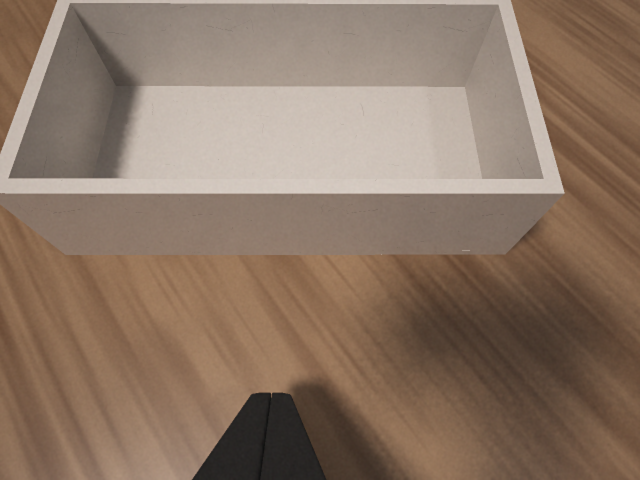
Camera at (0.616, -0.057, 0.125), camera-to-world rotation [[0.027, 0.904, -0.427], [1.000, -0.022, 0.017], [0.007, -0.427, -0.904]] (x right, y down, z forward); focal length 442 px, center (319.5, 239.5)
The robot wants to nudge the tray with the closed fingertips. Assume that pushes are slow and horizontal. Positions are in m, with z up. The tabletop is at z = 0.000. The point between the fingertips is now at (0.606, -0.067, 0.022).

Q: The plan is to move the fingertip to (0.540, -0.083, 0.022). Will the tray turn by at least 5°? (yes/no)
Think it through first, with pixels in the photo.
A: The push goes from (271, 398) to (219, 154).
In the photo, it goes mostly up.
The center of mass is at (286, 136). Projected to the push's height, it's at (285, 117).
The push's line passes left of the center of mass.
Pushing up, left of the center of mass, turns it clockwise.
Answer: yes
